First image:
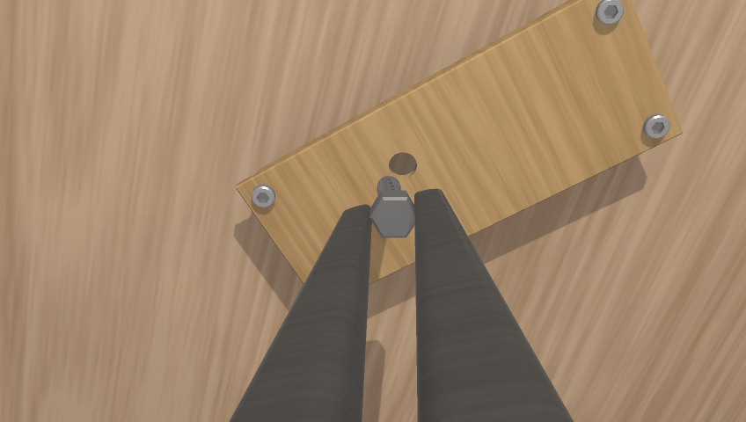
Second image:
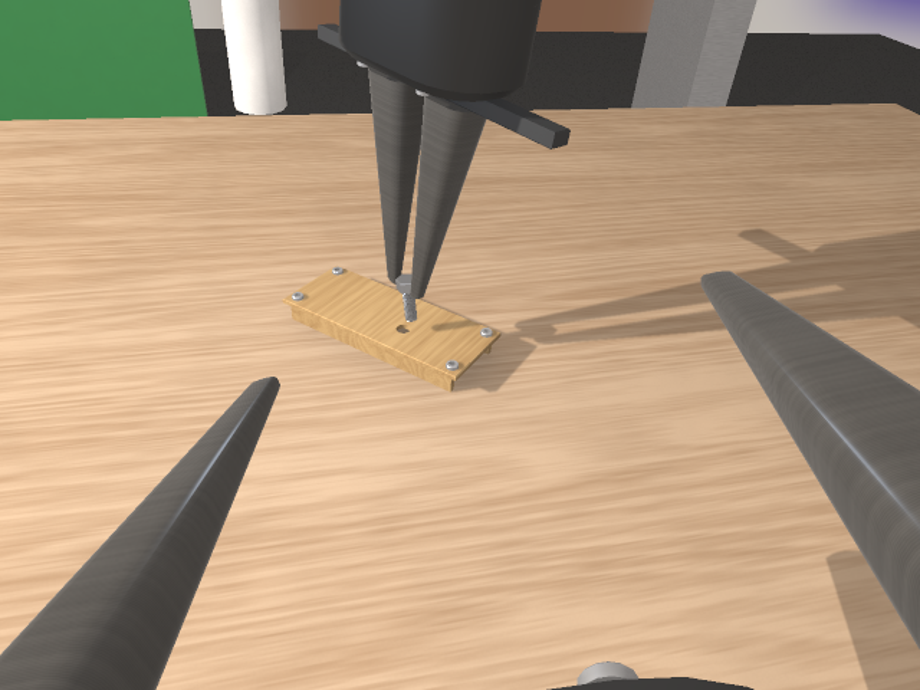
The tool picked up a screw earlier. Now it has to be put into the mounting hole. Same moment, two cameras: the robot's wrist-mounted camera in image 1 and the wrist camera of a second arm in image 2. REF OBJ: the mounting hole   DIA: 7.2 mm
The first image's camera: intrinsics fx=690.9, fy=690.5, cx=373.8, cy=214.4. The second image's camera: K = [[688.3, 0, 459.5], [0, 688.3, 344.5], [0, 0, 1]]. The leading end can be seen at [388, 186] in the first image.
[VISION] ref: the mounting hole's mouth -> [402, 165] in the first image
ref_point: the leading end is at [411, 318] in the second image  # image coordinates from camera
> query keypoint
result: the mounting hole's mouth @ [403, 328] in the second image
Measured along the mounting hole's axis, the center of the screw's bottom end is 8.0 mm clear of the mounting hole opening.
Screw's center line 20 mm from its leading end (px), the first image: [393, 213]
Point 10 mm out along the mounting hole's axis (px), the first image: [404, 180]
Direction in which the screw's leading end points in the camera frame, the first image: [-0.04, -0.33, 0.94]
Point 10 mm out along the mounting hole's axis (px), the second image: [403, 312]
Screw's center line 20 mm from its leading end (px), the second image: [407, 284]
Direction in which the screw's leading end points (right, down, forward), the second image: [0.05, 0.78, 0.62]
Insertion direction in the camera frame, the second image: [-0.06, 0.79, 0.61]
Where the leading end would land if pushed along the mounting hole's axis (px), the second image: [410, 331]
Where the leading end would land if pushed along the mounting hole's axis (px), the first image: [388, 174]
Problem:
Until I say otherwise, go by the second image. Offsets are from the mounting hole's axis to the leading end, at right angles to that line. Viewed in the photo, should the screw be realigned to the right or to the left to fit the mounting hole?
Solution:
Left
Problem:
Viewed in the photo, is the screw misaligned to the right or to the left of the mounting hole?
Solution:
Right
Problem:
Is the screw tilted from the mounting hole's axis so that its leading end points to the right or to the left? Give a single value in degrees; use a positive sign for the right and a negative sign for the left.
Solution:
6
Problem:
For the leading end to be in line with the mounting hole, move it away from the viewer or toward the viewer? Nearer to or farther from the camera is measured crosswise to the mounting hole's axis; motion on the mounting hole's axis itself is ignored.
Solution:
Away
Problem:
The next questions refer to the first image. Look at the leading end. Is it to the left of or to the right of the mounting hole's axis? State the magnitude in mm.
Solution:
Left, 3.9 mm
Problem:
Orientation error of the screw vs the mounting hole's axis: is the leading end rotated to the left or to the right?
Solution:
Left
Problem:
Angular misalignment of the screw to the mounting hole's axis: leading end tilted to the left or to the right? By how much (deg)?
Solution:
Left, 3 degrees
